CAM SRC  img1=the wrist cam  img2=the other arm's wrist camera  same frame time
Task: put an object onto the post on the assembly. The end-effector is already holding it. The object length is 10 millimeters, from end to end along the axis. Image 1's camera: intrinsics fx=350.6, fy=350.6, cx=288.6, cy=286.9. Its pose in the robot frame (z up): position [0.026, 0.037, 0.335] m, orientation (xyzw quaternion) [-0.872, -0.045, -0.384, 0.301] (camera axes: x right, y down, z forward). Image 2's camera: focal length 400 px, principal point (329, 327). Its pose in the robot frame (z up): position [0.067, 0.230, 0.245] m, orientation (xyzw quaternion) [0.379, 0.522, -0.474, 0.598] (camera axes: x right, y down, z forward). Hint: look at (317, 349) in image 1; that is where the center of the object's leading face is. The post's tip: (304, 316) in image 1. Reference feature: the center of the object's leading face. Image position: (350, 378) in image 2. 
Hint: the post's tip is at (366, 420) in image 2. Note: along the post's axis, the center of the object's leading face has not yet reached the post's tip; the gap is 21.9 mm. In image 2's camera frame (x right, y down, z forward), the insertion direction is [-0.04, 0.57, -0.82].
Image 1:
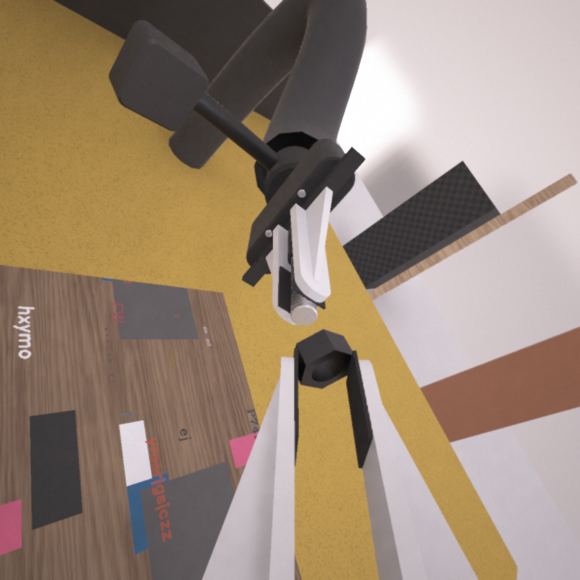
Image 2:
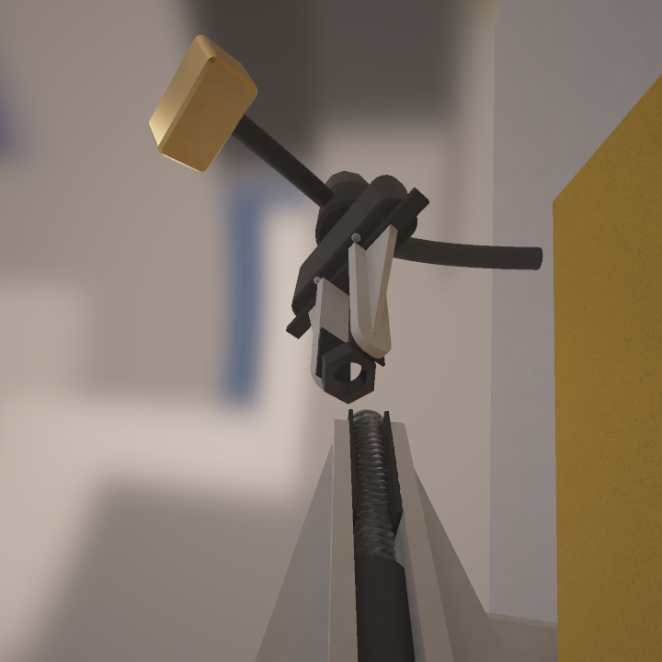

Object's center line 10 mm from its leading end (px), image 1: (327, 370)
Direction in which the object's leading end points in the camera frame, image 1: [-0.32, -0.63, 0.71]
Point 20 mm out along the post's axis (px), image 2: (364, 379)
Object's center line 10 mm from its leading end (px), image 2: (346, 367)
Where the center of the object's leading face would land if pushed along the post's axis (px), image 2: (350, 423)
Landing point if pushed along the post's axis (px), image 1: (314, 311)

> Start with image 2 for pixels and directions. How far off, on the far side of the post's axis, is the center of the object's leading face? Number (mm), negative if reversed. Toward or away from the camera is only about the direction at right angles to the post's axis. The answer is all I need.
+1.0

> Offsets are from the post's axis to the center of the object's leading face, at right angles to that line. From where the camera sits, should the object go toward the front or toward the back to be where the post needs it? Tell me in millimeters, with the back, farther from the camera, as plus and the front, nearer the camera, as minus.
-1.0 mm

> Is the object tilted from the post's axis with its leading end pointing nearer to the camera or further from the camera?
Nearer

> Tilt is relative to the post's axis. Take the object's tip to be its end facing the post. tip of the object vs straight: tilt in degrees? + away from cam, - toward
-17°

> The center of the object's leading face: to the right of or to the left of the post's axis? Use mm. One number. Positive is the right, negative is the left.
-5.2

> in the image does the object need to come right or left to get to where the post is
right

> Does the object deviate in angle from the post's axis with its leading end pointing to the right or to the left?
Right

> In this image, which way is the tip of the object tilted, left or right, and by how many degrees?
Right, 10 degrees
